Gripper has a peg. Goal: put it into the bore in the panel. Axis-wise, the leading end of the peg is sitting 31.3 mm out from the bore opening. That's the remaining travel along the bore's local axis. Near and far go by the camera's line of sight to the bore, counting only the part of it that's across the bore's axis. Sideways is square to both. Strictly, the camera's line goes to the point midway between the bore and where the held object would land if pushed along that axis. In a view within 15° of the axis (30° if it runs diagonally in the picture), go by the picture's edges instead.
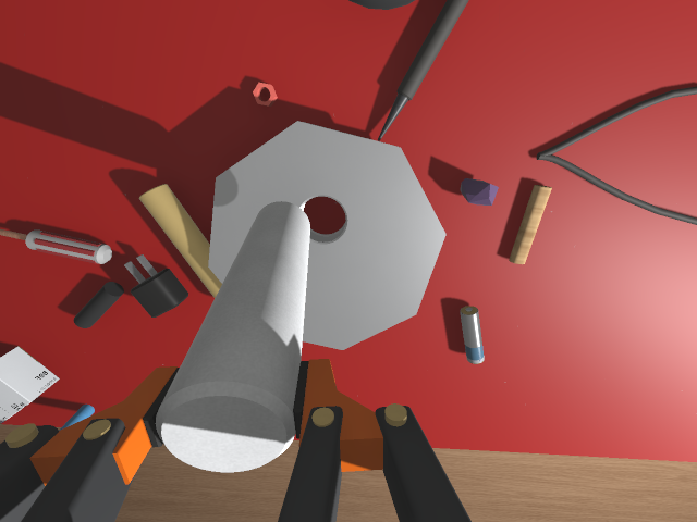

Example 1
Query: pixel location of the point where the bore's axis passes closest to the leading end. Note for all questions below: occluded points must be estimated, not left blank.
(316, 233)
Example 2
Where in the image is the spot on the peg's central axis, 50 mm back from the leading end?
(271, 269)
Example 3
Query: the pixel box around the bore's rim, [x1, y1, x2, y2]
[298, 196, 345, 242]
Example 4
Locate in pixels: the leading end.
(283, 226)
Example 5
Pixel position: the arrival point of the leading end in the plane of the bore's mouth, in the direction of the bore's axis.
(293, 213)
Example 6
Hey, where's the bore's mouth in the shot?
(322, 220)
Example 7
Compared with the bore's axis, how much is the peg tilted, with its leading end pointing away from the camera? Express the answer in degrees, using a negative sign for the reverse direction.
-2
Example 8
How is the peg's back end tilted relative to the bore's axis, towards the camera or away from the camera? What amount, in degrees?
away, 2°
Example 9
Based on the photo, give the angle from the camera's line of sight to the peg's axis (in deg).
23°
